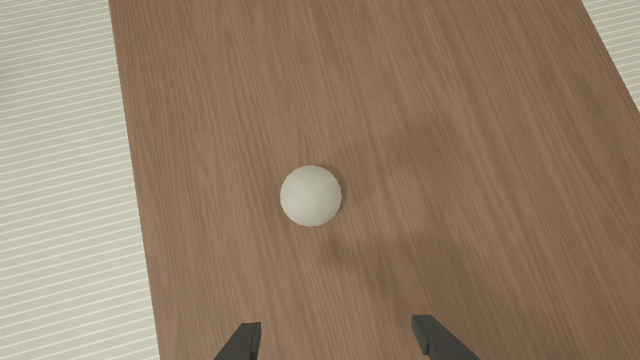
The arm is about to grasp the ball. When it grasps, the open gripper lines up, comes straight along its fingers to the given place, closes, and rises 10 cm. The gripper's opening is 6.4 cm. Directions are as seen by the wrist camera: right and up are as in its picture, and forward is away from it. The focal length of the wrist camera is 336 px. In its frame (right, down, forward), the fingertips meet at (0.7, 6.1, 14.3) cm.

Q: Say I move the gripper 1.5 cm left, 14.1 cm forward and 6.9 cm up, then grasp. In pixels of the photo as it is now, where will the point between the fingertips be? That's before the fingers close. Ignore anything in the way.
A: (310, 170)

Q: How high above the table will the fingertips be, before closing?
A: 4.1 cm

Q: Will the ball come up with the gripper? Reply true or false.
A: false

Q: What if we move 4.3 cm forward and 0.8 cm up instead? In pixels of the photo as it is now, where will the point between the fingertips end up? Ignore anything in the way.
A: (332, 276)

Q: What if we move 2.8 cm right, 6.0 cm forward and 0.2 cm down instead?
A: (378, 283)
